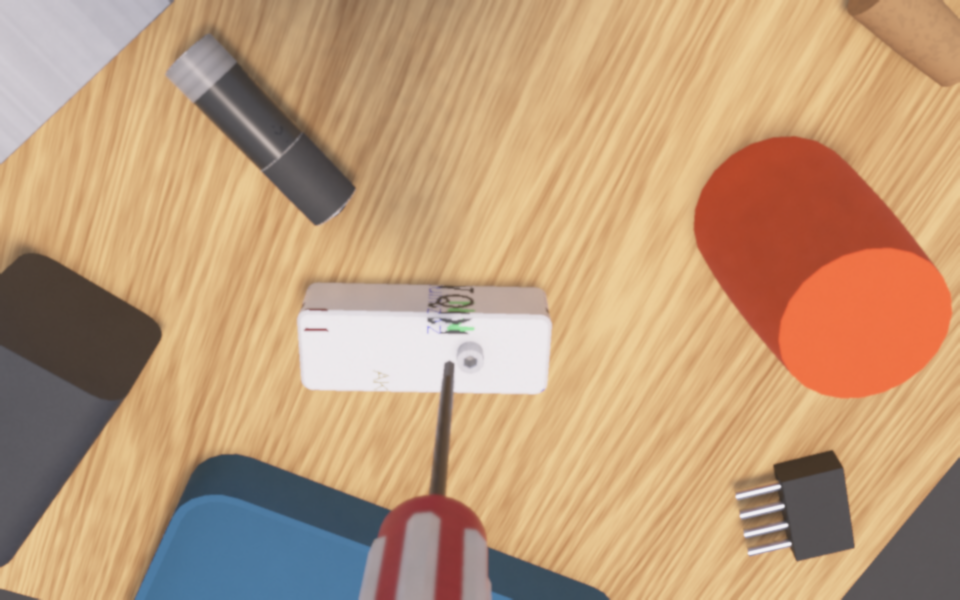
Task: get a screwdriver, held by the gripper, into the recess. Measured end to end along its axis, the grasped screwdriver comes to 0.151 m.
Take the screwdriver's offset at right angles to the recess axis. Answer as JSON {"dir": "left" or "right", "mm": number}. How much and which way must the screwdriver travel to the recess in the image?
{"dir": "right", "mm": 5.1}
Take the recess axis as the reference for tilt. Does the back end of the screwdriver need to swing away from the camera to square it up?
Yes
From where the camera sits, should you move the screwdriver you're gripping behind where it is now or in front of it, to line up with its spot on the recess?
Behind
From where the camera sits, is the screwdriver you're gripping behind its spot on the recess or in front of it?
In front
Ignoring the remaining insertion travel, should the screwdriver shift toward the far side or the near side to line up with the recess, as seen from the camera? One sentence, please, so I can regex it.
It should shift toward the far side.
